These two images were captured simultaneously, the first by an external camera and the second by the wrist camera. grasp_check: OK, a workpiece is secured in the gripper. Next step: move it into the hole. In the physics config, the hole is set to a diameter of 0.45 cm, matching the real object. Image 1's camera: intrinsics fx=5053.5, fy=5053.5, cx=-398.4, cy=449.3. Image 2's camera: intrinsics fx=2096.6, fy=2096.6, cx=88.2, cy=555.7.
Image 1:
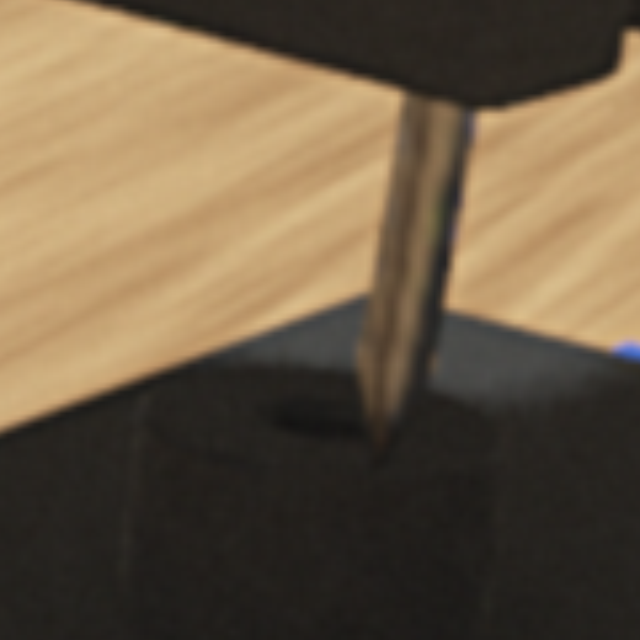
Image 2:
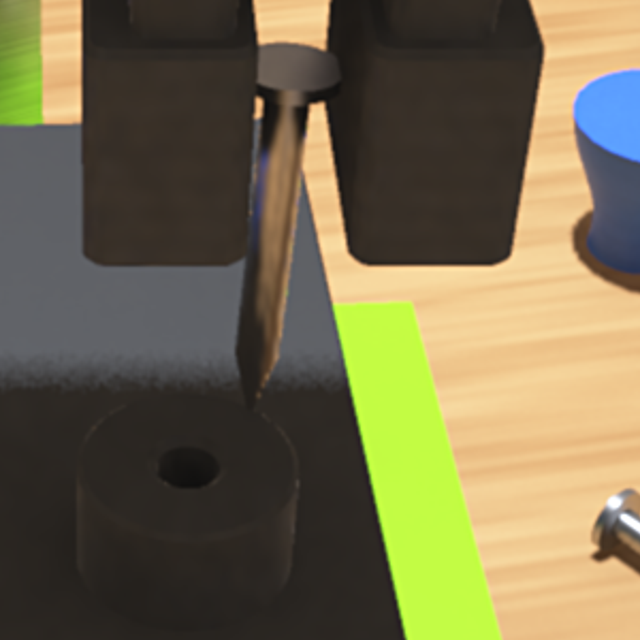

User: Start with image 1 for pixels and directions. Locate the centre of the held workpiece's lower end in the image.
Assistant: (377, 470)
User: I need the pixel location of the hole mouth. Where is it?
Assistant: (324, 418)
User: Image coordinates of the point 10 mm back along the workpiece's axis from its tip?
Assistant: (417, 240)
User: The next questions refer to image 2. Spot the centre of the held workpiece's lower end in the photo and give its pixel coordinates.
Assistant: (249, 408)
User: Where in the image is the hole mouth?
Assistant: (187, 461)
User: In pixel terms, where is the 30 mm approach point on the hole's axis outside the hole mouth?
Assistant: (204, 83)
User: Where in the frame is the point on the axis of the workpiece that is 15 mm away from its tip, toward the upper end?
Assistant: (272, 224)
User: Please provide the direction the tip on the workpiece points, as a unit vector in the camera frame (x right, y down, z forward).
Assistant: [-0.05, 0.77, 0.64]
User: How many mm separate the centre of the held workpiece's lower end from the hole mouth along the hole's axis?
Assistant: 0.2 mm
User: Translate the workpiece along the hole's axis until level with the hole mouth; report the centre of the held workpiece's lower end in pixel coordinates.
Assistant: (249, 409)
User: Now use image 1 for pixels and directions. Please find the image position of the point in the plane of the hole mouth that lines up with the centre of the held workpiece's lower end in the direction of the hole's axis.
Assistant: (376, 474)
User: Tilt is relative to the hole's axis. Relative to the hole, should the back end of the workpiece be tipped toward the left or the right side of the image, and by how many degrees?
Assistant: Toward the left side, 3 degrees
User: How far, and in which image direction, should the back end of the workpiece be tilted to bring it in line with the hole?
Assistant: 3° to the left
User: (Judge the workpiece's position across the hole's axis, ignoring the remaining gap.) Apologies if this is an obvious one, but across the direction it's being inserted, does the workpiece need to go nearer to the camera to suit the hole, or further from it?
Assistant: further
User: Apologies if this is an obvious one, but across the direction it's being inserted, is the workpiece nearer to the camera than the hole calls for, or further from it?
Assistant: nearer
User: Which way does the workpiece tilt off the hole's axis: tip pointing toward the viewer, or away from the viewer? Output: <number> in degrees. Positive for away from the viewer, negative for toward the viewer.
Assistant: 5
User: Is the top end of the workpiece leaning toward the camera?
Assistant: Yes
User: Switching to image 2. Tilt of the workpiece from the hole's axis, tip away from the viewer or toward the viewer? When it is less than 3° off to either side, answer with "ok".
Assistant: toward
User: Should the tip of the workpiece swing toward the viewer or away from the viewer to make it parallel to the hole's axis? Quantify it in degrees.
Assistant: 5° away
